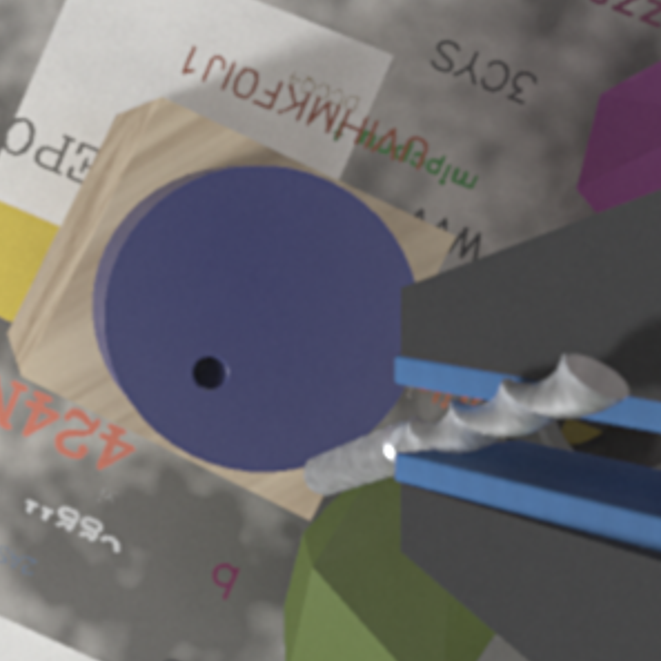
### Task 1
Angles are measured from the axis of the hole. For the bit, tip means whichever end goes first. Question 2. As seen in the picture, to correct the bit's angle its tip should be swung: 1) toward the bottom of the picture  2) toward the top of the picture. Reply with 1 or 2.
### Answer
2
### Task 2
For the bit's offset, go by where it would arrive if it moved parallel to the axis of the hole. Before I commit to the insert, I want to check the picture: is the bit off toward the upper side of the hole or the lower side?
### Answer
It's off toward the lower side in the picture.
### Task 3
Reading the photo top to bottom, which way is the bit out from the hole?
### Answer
Toward the bottom
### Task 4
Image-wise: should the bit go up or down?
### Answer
Up
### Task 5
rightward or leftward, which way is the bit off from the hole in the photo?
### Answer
leftward
